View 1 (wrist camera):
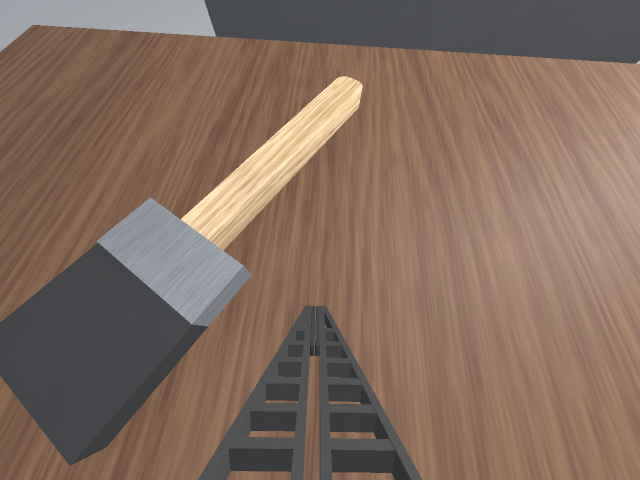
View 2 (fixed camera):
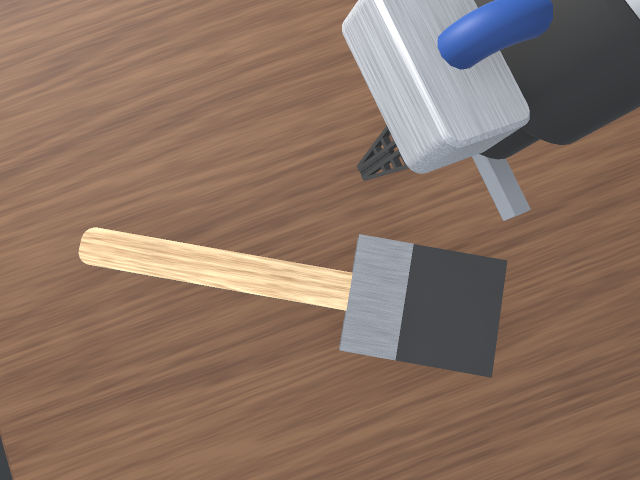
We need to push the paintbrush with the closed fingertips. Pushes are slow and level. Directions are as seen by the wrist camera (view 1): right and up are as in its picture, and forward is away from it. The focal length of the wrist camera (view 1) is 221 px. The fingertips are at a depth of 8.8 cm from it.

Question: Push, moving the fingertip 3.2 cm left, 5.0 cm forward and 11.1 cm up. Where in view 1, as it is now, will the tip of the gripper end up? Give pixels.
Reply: (265, 106)

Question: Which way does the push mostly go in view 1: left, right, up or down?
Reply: up

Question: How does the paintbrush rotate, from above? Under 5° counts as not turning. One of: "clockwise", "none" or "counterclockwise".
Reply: counterclockwise
